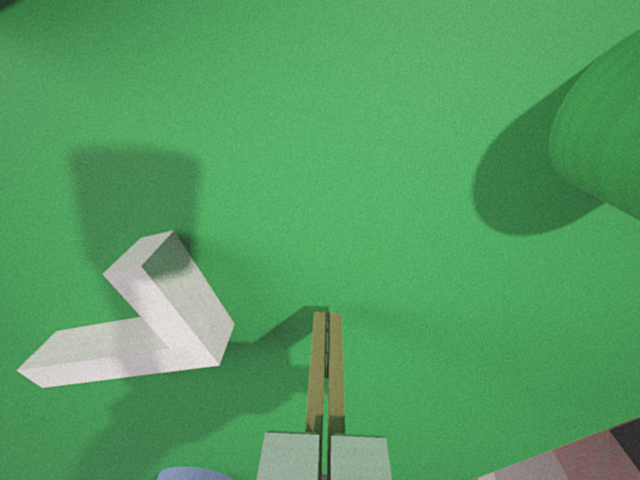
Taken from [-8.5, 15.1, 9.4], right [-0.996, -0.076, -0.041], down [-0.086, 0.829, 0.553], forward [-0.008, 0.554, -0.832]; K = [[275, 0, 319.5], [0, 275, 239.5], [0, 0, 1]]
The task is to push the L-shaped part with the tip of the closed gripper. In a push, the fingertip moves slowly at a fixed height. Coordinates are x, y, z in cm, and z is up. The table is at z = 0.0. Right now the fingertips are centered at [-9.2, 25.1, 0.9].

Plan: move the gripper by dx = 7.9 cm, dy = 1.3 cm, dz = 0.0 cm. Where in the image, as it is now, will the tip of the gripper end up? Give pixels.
[162, 323]

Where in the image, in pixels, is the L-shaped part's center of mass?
[140, 332]

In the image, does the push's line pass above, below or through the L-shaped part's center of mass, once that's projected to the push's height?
Through it

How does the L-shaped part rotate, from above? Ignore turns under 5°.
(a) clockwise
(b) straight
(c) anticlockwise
b

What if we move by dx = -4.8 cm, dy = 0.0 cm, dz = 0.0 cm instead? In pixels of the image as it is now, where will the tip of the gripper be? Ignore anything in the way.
[430, 328]
